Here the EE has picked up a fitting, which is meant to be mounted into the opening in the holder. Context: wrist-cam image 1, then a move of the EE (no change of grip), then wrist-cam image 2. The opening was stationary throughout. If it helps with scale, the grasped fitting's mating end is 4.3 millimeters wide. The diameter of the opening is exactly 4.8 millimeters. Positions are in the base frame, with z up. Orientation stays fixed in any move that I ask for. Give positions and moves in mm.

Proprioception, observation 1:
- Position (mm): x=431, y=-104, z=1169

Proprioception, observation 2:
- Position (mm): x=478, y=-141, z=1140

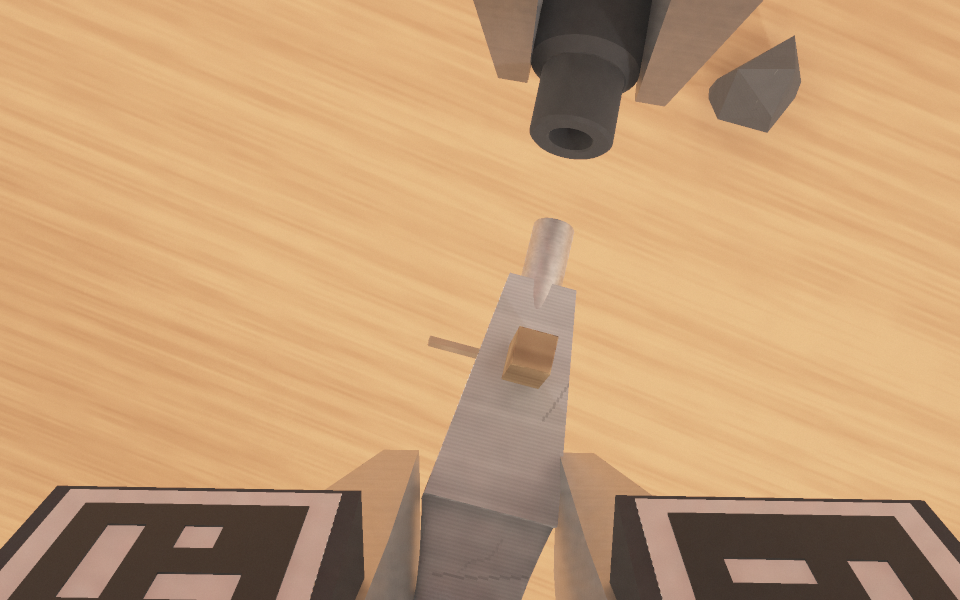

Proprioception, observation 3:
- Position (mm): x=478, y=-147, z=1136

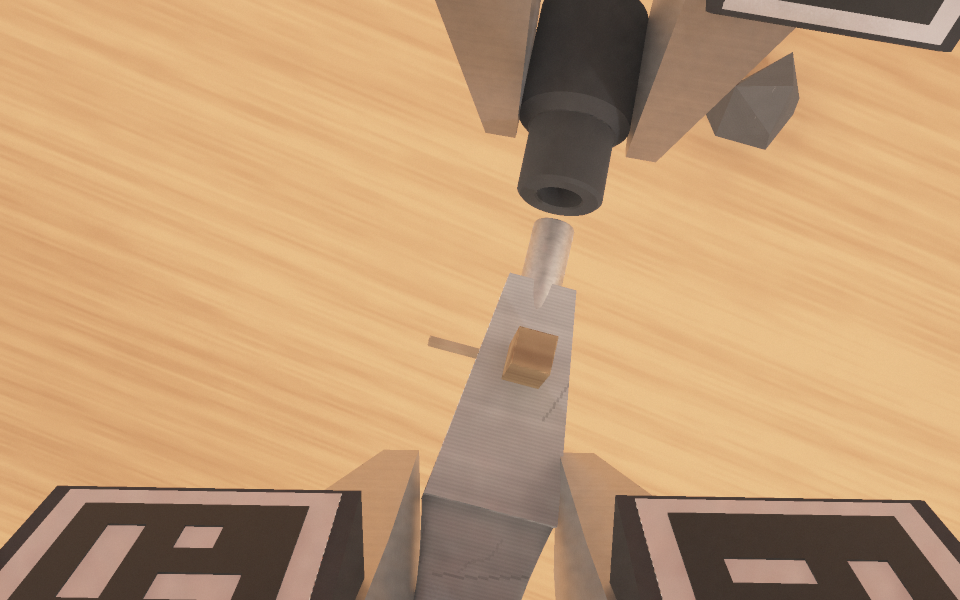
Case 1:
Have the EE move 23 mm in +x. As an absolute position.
x=501, y=-147, z=1136
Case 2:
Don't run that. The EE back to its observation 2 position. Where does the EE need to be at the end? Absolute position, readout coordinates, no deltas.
x=478, y=-141, z=1140
